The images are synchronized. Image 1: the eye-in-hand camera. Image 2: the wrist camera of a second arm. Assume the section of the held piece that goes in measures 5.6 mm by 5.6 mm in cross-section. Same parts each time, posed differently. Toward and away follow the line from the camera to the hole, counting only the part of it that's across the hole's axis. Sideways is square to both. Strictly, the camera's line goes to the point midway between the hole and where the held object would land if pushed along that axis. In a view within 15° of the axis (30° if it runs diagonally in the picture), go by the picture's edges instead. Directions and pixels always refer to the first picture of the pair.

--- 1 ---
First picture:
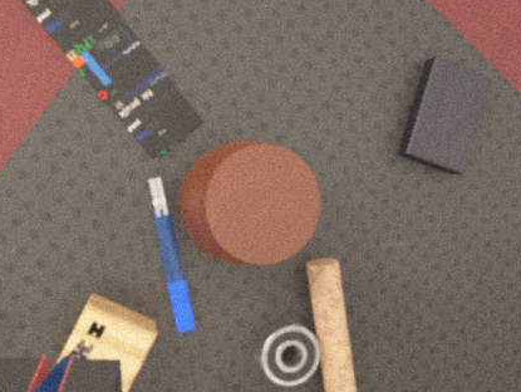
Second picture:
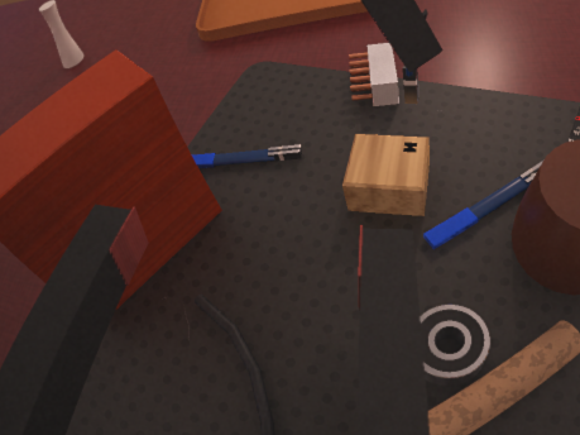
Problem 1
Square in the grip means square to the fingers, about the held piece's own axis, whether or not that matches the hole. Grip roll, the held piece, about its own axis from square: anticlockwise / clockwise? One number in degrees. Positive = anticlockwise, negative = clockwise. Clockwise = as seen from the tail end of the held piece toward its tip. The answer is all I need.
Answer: -28
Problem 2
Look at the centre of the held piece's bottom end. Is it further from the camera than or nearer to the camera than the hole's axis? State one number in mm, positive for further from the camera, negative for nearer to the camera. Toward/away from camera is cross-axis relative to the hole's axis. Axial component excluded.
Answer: -2.1
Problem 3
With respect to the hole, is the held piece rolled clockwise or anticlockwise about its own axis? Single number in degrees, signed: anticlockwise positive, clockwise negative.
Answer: -3
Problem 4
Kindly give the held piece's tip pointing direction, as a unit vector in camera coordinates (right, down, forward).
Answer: [-0.06, -0.05, 1.00]

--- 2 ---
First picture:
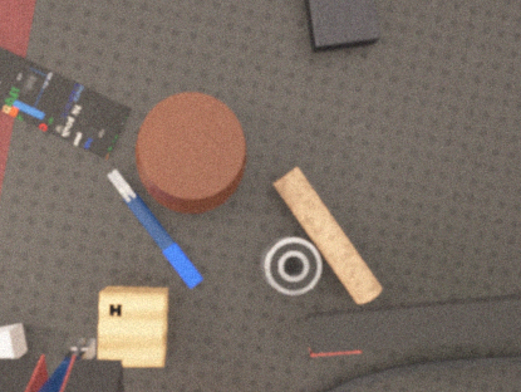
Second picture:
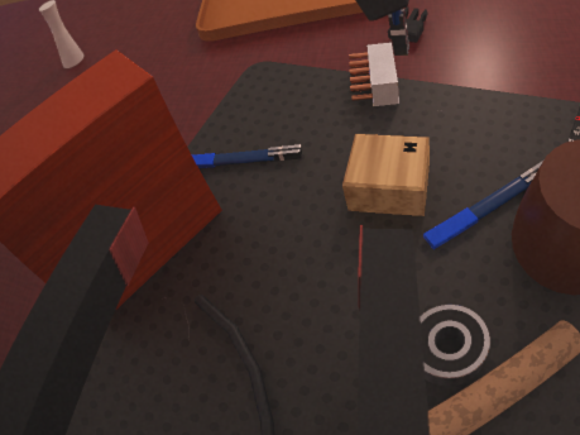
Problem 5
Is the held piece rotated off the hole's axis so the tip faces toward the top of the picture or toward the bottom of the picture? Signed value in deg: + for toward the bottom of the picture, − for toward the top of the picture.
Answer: -4
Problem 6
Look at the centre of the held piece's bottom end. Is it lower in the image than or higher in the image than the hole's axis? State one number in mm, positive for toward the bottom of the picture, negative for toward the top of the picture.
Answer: 1.2
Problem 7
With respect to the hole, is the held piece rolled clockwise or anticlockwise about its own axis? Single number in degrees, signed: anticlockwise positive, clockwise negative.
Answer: 0
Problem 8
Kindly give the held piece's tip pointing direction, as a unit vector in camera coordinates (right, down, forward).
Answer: [-0.03, -0.09, 1.00]

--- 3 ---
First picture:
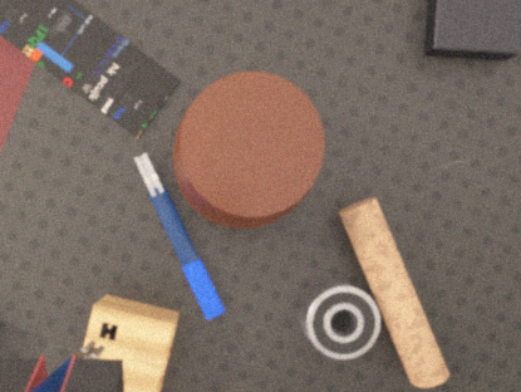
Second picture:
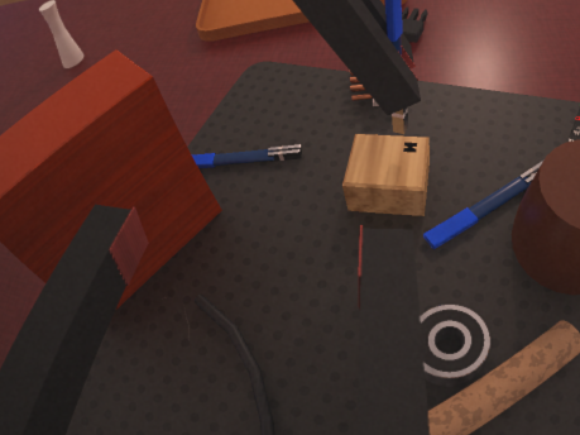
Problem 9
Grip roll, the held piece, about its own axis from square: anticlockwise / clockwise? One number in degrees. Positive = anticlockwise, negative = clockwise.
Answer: -27
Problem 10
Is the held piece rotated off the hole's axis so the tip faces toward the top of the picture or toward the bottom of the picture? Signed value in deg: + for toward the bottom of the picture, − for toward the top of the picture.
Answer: 1
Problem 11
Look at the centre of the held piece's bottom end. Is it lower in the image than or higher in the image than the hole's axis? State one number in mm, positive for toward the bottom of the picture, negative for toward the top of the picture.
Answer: 3.8
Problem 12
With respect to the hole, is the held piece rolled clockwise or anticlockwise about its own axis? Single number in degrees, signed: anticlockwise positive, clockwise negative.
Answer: -15
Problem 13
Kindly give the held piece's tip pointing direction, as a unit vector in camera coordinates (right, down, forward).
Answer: [0.04, -0.03, 1.00]

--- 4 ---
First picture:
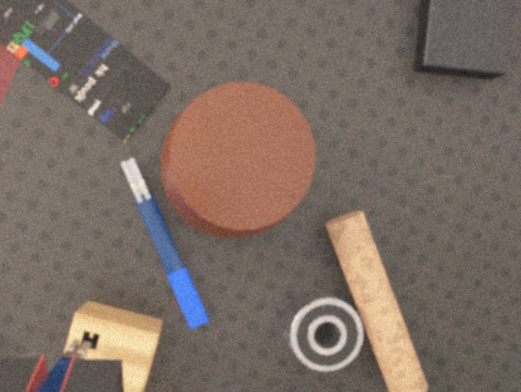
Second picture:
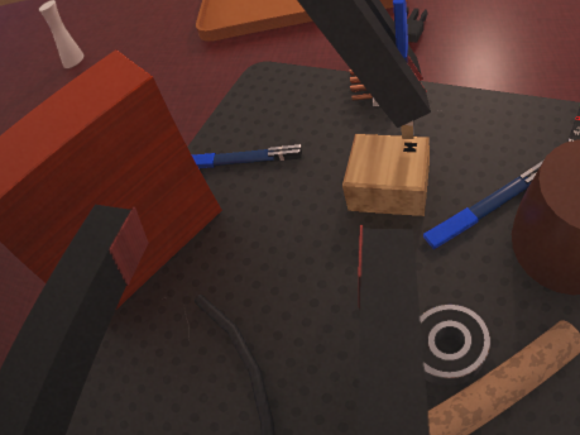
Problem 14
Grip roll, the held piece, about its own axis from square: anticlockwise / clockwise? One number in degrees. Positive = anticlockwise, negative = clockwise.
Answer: -13
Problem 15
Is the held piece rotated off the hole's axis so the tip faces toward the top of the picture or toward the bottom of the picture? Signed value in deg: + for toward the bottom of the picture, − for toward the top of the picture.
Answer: -1
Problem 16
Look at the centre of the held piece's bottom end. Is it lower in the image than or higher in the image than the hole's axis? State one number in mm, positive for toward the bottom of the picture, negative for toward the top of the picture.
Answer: 0.3
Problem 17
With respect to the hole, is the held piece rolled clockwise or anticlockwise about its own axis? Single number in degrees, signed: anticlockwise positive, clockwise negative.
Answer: 0
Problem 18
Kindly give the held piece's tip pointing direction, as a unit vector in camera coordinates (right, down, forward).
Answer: [-0.10, -0.06, 0.99]

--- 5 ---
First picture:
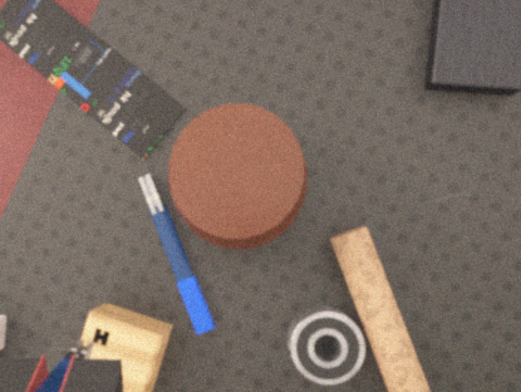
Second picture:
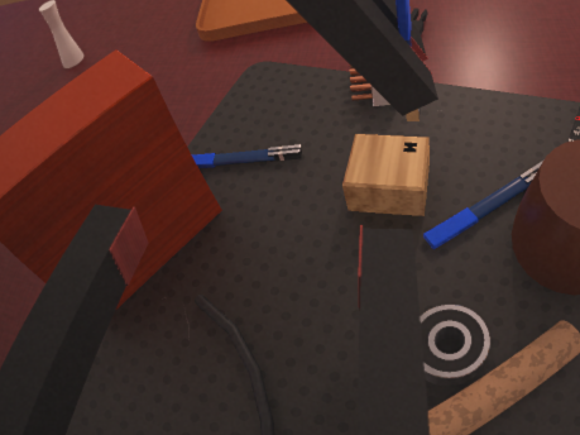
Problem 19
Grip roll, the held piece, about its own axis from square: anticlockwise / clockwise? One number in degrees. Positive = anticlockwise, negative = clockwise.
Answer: -14
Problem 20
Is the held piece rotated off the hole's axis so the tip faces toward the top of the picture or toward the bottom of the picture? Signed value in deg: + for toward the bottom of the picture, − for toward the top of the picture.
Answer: -3
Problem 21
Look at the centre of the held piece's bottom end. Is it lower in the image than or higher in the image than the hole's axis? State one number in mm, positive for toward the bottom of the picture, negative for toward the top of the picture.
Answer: -1.8
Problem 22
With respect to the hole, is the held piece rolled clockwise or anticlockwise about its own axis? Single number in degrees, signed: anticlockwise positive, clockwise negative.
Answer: 1
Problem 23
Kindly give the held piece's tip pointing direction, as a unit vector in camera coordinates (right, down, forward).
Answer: [-0.06, -0.05, 1.00]

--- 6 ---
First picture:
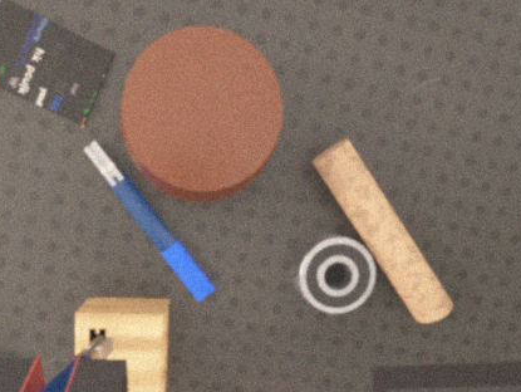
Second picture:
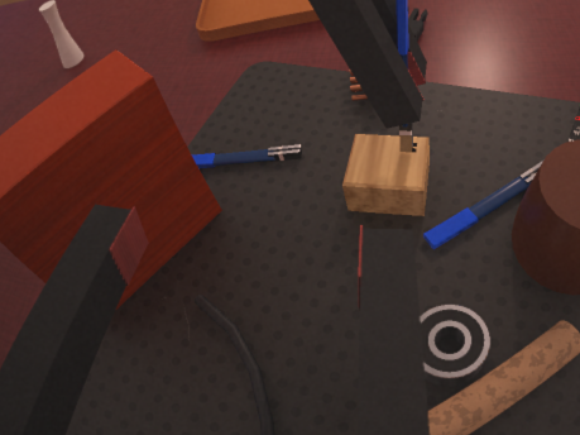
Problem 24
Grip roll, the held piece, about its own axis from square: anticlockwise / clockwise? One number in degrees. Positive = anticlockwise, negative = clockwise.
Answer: 0
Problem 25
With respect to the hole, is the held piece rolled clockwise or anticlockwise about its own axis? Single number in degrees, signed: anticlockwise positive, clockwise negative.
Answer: 0
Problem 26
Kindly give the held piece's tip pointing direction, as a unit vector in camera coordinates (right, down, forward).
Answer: [0.14, -0.12, 0.98]
